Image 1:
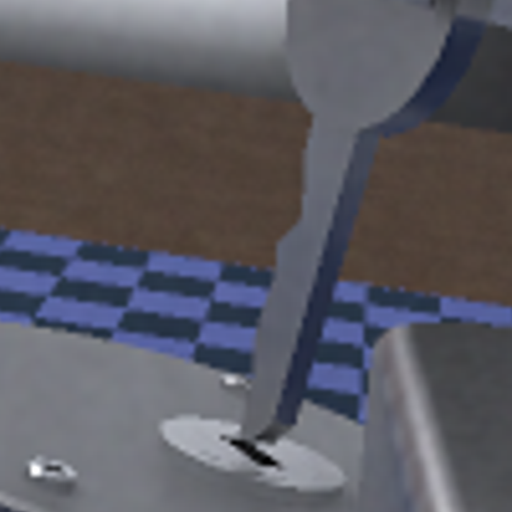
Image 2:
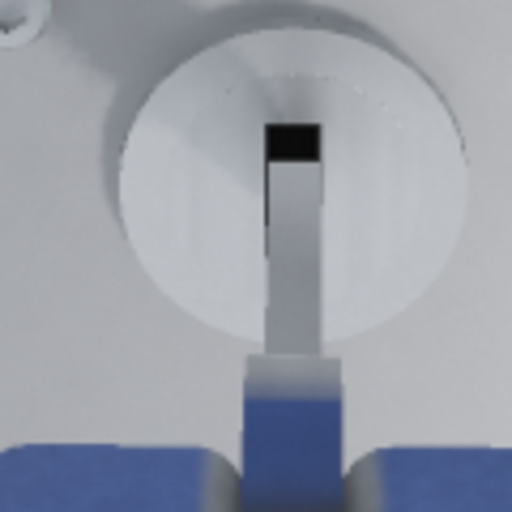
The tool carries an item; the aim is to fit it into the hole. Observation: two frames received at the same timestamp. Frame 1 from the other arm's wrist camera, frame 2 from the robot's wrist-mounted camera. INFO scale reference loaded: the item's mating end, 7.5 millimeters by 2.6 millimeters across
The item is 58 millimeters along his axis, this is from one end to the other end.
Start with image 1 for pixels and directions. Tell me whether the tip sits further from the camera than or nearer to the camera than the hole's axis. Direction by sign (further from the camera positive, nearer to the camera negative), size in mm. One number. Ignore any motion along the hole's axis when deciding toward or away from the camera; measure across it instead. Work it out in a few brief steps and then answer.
Image 1: tip at (255, 439), hole at (252, 452)
Image 2: tip at (294, 202), hole at (293, 191)
Let g be the gap along the axis, d the offset away from image 1's camera, and s the offset to the right in image 1
s ≈ -0.1 mm
In image 1 it looks 1.3 mm out along the axis: 0.97 g + 0.25 d = 1.3
In image 2 it looks 0.6 mm out along the axis: 0.43 g + 0.74 d - 0.53 s = 0.6
Solving: g = 1.4 mm, d = 0.0 mm
Final answer: 0.0
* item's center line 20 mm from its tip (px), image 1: (312, 243)
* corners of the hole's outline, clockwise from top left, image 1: (219, 436), (244, 439), (286, 468), (260, 466)
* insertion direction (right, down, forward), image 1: [-0.25, 0.94, 0.21]
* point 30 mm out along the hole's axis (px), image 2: (291, 485)
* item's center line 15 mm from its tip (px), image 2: (293, 337)
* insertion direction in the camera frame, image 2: [0.01, -0.50, 0.86]
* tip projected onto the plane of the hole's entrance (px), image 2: (294, 191)
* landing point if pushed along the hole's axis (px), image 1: (251, 452)

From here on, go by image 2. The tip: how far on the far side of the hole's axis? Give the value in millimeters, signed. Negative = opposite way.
0.0
